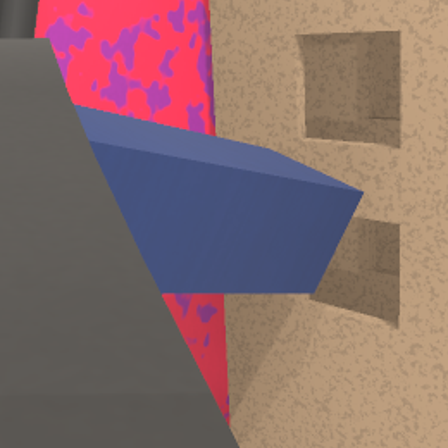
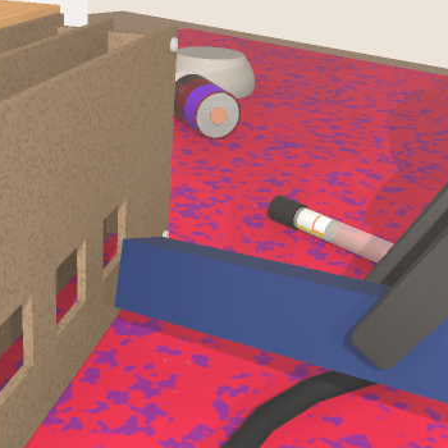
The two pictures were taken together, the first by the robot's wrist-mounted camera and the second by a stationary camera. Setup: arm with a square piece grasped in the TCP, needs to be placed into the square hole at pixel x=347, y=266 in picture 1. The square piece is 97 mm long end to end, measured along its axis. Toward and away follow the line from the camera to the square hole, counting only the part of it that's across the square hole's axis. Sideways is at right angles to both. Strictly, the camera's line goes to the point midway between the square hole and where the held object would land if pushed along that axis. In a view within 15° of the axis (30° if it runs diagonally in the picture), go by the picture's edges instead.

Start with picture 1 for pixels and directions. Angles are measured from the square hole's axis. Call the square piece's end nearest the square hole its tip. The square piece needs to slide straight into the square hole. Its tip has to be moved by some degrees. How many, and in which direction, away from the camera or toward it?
14.5 degrees, toward the camera.
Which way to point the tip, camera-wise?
Toward the camera.
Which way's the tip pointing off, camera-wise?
Away from the camera.
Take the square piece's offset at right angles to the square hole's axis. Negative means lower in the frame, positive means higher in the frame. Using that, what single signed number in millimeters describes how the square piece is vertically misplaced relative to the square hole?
+10.3 mm
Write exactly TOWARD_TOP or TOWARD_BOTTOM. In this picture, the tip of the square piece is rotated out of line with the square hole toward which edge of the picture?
TOWARD_BOTTOM
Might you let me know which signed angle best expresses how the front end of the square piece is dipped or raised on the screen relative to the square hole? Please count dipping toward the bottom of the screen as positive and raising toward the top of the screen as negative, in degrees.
+12.8°
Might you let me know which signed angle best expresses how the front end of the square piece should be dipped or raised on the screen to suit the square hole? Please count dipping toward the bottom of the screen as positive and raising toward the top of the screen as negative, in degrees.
-12.8°
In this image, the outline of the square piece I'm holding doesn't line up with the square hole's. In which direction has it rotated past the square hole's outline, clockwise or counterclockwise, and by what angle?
Clockwise, 17.6°.
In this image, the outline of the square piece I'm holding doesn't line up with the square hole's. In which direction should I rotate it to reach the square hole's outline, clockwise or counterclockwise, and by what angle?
Counterclockwise, 17.6°.
